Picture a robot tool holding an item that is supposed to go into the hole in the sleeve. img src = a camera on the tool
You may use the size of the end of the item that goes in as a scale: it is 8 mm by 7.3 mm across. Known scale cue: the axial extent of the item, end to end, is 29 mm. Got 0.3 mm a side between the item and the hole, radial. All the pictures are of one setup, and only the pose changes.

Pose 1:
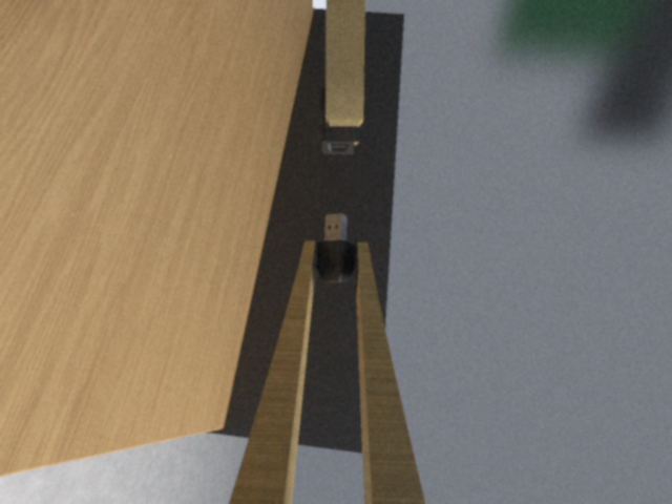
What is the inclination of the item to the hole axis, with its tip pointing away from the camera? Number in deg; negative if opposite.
0

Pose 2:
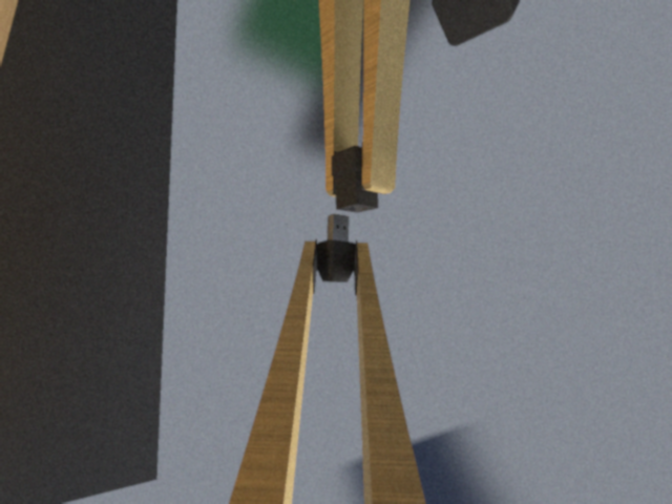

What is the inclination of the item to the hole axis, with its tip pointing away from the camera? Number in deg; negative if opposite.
3
